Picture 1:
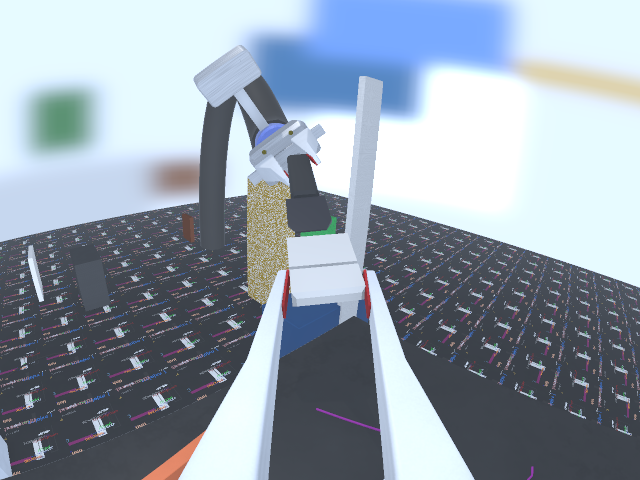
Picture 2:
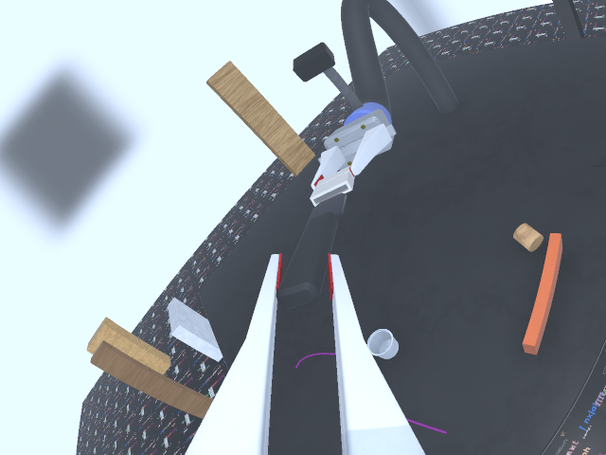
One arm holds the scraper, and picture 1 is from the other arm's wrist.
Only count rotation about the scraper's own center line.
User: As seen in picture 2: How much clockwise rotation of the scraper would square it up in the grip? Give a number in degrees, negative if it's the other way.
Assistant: 30
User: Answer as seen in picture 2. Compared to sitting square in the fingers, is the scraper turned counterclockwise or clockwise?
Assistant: counterclockwise
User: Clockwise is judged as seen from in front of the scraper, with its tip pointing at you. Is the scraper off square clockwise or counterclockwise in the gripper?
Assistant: clockwise
